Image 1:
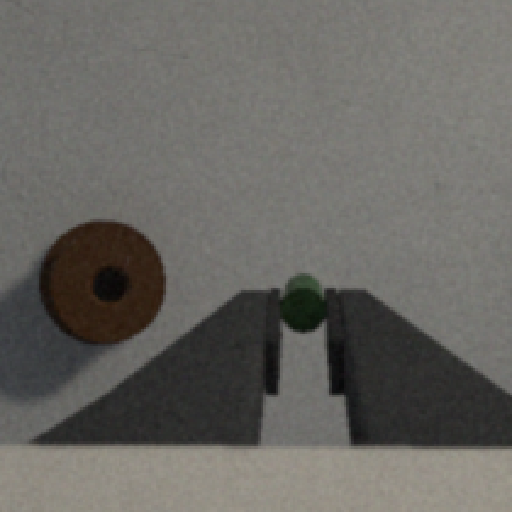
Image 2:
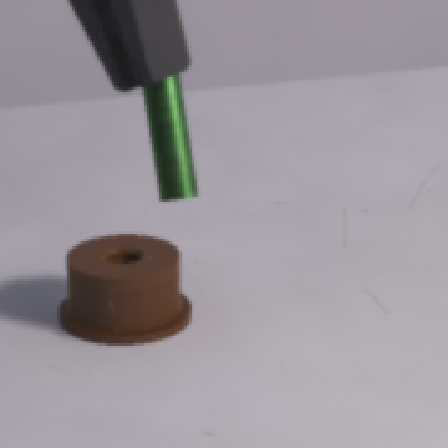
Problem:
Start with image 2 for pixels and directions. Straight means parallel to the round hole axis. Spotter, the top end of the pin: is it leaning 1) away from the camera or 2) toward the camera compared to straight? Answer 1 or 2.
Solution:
1

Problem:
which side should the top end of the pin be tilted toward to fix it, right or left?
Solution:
right

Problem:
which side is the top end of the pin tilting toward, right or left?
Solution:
left

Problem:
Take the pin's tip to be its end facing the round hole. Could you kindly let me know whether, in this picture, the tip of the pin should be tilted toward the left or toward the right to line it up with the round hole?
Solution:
The tip should be tilted toward the left.

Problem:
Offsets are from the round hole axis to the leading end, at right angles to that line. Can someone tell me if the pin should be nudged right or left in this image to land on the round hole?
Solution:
It should be nudged left.

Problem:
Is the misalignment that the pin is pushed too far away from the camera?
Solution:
No

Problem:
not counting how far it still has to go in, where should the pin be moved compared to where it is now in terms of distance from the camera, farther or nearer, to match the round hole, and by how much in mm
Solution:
farther, 30.0 mm

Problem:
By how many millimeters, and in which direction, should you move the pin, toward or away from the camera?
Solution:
30.0 mm away from the camera
